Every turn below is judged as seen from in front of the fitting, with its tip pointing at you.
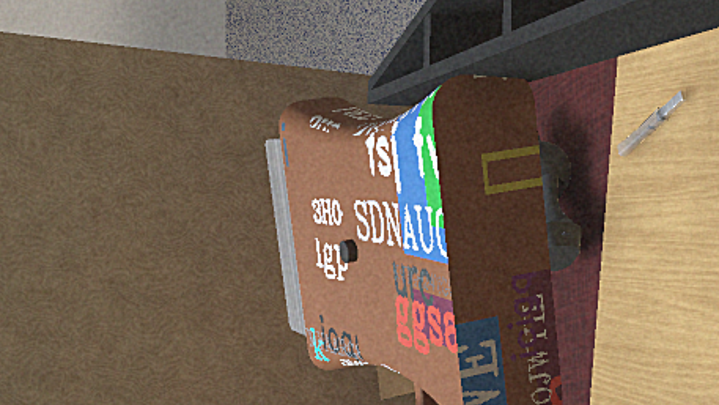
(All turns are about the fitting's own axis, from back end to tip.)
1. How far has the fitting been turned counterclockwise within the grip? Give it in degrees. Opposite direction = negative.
-10
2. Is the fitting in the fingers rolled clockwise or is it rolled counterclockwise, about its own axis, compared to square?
clockwise
